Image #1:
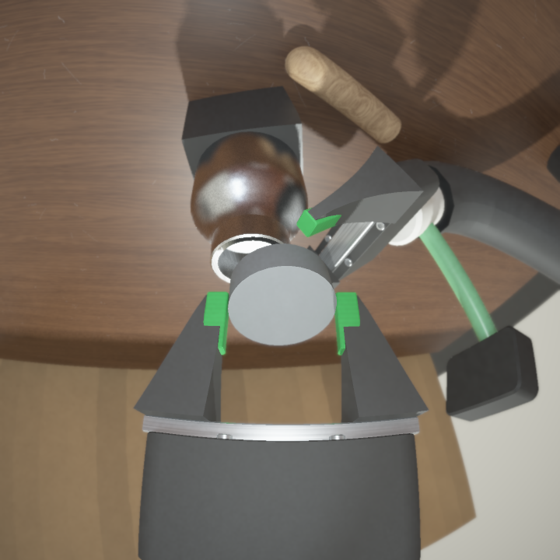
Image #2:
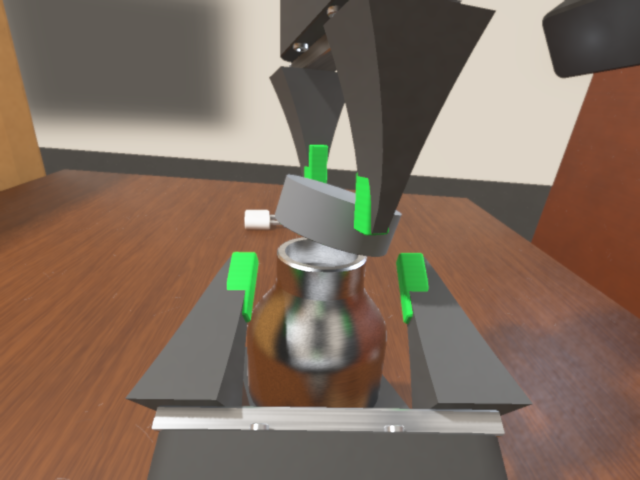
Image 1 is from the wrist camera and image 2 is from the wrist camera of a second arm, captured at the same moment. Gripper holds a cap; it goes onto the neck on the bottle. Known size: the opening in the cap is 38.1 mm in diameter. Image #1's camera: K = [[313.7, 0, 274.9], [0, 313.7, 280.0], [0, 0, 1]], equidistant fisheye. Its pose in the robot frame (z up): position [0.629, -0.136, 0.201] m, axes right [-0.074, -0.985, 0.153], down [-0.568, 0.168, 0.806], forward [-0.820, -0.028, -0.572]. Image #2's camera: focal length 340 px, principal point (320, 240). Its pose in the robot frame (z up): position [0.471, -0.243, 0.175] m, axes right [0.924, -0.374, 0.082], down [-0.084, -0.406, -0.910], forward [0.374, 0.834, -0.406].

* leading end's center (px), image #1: (280, 285)
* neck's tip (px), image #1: (251, 263)
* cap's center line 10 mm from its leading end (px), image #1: (282, 302)
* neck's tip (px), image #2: (321, 251)
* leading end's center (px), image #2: (330, 233)
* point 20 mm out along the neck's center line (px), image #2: (324, 202)
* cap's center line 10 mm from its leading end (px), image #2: (339, 206)
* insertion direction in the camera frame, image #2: [-0.05, 0.94, 0.34]
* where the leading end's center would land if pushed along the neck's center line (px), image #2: (328, 262)
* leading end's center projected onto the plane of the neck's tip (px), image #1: (277, 263)

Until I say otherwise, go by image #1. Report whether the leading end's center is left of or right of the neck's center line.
right

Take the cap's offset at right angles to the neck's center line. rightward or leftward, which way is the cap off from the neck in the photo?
rightward

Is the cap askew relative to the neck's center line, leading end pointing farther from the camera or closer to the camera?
farther

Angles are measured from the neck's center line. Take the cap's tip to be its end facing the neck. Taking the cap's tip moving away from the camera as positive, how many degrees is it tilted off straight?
16°
